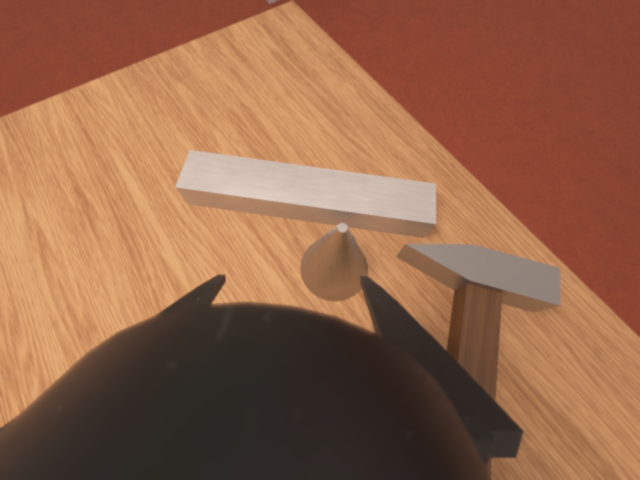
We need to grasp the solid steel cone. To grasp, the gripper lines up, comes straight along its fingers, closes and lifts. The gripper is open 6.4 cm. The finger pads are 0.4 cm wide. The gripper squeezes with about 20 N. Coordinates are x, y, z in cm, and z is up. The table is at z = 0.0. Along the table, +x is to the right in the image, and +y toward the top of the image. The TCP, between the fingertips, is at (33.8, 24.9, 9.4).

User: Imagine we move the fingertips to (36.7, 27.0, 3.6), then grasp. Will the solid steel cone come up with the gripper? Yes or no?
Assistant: No

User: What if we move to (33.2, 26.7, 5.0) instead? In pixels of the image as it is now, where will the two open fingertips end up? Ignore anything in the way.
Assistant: (238, 268) and (339, 269)

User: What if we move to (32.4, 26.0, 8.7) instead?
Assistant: (205, 259) and (330, 260)

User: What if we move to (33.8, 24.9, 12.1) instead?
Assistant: (207, 258) and (369, 260)

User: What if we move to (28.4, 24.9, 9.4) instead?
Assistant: (109, 276) and (245, 278)
